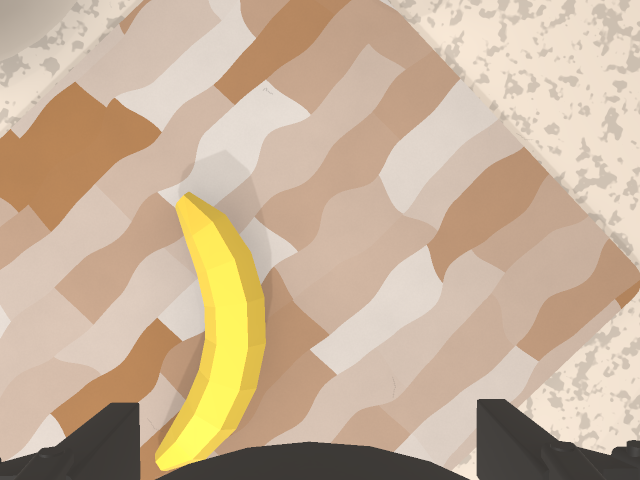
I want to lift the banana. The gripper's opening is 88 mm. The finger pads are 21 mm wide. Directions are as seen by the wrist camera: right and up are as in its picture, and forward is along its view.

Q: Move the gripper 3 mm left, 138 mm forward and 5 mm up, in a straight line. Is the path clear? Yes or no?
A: No

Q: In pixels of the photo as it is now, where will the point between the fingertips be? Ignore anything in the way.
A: [308, 338]

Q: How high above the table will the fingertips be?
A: 5 mm
